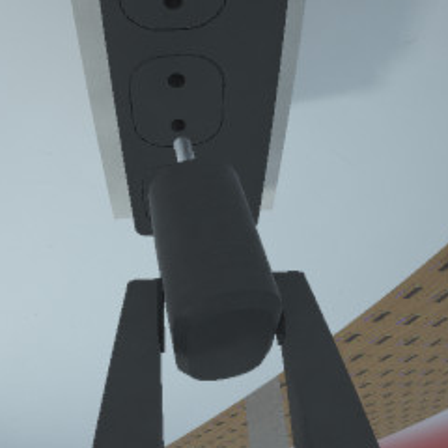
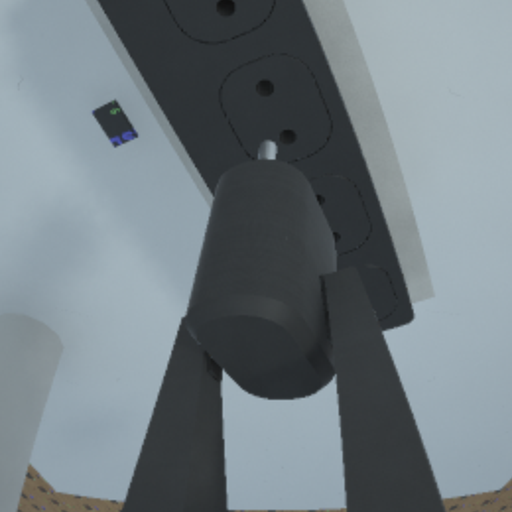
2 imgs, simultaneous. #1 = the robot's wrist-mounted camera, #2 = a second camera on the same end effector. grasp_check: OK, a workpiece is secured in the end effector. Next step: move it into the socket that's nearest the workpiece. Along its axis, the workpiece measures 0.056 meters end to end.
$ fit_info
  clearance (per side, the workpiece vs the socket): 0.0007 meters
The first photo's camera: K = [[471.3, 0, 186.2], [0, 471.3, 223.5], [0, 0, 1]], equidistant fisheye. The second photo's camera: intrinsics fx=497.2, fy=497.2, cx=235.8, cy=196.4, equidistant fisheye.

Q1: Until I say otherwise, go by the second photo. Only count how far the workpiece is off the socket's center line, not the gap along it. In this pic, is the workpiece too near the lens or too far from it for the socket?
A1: Too far
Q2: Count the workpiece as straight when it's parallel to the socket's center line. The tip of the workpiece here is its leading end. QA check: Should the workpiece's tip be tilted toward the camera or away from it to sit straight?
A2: The tip should be tilted 4.9° away from the camera.
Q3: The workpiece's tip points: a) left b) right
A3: b
